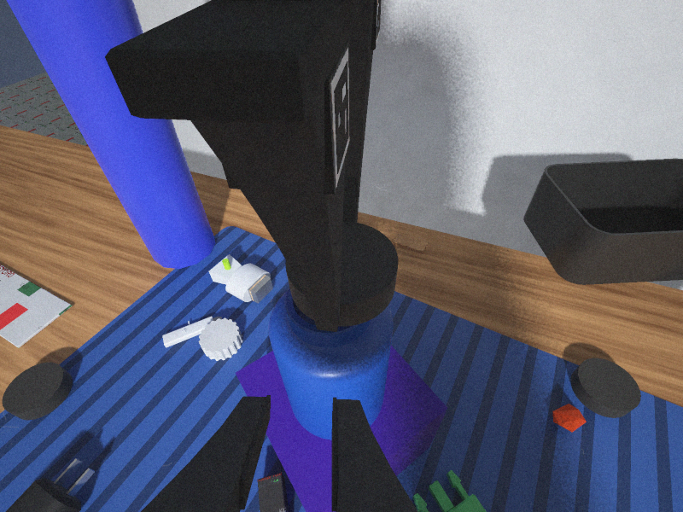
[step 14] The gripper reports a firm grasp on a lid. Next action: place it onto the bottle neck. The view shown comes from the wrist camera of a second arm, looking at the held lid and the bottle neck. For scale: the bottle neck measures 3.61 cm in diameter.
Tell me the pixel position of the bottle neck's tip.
(328, 296)

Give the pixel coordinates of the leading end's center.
(342, 281)

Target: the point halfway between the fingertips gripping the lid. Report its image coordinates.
(340, 271)

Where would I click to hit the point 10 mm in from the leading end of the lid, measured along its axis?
(341, 264)

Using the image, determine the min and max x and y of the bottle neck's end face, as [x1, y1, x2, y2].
[286, 265, 371, 332]

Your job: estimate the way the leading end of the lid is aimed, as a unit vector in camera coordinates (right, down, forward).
[0.03, 0.68, 0.73]

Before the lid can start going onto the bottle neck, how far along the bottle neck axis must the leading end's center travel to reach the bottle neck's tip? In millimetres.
8.6 mm

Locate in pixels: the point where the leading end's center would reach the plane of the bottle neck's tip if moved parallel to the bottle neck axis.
(343, 295)

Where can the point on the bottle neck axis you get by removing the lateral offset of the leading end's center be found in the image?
(327, 282)

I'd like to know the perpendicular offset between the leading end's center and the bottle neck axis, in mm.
5.9
